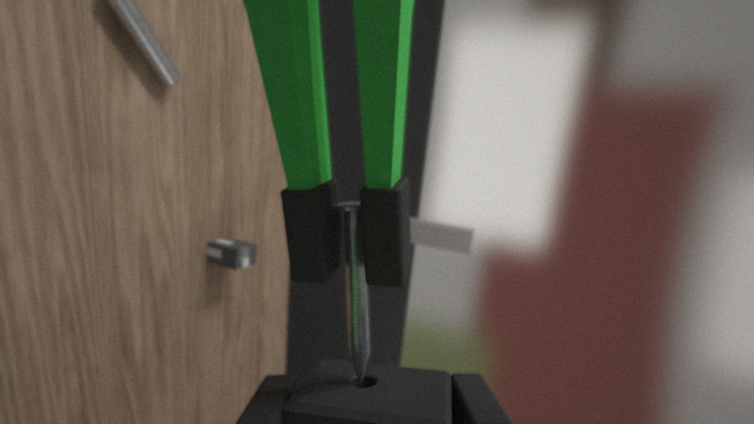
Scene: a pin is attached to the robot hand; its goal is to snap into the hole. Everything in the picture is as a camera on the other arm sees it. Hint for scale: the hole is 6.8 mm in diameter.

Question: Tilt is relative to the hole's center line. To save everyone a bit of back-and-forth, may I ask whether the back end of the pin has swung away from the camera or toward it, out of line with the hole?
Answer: Toward
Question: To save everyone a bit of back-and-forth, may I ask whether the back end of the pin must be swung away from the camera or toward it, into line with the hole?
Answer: Away
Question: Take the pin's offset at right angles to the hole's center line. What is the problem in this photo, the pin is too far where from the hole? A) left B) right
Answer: A
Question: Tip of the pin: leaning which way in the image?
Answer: Right
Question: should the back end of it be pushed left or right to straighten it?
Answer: right
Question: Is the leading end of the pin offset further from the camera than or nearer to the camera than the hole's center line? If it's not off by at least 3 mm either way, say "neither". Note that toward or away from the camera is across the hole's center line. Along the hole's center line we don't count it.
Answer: neither
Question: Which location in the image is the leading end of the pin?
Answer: (360, 381)
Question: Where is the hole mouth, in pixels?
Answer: (363, 380)
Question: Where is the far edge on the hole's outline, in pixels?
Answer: (363, 374)
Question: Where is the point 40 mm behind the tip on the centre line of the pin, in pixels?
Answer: (355, 233)
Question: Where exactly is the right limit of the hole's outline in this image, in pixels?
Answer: (376, 380)
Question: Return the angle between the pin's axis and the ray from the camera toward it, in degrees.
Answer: 57 degrees
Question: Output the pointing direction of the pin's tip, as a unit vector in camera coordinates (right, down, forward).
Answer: [0.03, 0.99, 0.12]
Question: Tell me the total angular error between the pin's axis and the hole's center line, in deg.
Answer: 7 degrees
